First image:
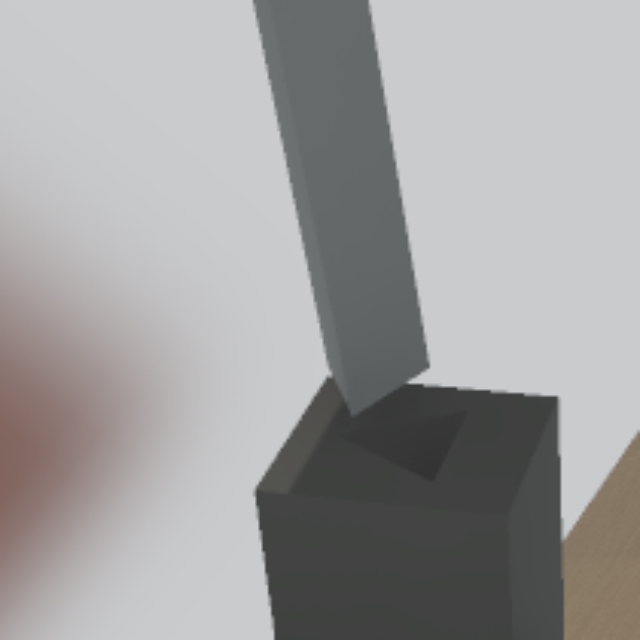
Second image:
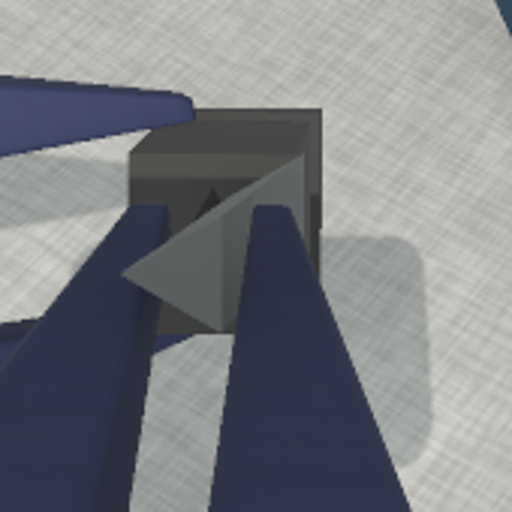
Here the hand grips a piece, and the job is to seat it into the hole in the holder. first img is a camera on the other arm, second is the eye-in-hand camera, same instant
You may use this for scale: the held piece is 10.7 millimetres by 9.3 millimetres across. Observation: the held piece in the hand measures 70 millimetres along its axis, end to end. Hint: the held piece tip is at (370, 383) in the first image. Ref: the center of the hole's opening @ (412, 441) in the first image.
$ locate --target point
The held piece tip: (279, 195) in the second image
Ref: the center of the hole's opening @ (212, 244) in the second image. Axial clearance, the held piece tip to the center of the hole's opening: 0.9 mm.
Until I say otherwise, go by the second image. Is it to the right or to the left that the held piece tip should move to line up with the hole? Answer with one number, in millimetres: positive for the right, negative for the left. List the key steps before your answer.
Tip at (279, 195), hole at (212, 244)
Gap along the axis ≈ 0.9 mm
Pushed straight in, it lands at (280, 194)
Its miss has a component of 67.9 px to the right
Scale that way ≈ 7.76 px/mm
Offset = 67.9 / 7.76 = 8.8 mm
=> -8.8

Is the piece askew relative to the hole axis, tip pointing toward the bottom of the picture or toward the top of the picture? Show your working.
Tip at (279, 195)
50 mm back along its center line: (220, 246)
If it were straight, that would be at (244, 281)
The difference has a component of 34.5 px toward the top of the picture
At about 9.67 px/mm, that's 34.5 / 9.67 = 3.6 mm
Its tail end leans asin(3.6 / 50) = 4° that way, so its tip points toward the bottom of the picture
=> down

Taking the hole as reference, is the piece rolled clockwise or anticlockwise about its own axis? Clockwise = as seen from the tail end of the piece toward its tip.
clockwise

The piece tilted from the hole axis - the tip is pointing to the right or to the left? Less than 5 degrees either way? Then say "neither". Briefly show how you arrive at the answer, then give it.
Tip at (279, 195)
50 mm back along its center line: (220, 246)
If it were straight, that would be at (244, 281)
The difference has a component of 24.2 px to the left
At about 9.87 px/mm, that's 24.2 / 9.87 = 2.5 mm
Its tail end leans asin(2.5 / 50) = 3° that way, so its tip points to the right
=> neither

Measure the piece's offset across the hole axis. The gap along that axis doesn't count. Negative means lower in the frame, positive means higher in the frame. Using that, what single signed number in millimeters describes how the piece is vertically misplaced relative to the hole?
+6.6 mm

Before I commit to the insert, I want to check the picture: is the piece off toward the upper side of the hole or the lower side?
It's off toward the upper side in the picture.
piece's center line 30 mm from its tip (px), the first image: (315, 94)
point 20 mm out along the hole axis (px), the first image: (396, 248)
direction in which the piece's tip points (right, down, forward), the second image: [0.05, -0.08, 1.00]
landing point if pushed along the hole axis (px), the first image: (370, 391)
